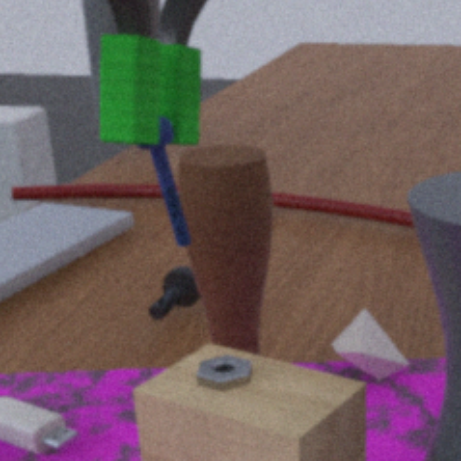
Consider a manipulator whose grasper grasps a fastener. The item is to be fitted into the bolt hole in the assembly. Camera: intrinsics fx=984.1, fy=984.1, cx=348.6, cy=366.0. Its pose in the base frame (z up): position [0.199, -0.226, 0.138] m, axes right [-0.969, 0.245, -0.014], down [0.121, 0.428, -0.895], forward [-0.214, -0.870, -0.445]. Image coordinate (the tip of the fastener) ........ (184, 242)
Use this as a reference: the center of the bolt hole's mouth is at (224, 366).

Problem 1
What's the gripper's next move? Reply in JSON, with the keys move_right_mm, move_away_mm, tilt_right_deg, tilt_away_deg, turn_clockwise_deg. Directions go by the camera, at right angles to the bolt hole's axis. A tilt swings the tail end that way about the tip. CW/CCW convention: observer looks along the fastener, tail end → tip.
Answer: {"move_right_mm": 5.8, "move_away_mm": -9.0, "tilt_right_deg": 9, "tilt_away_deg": 15, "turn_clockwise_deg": 0}
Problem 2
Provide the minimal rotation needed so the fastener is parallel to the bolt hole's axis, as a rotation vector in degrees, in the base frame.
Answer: [14, -10, 0]
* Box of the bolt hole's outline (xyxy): [213, 361, 235, 371]
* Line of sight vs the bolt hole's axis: 63.9°
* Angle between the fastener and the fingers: 30.8°
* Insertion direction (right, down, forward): [0.01, 0.90, 0.44]
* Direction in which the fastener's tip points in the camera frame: [0.12, 0.73, 0.67]
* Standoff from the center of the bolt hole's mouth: 23.5 mm
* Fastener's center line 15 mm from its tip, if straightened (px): (177, 168)
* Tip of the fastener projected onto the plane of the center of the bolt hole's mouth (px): (194, 350)
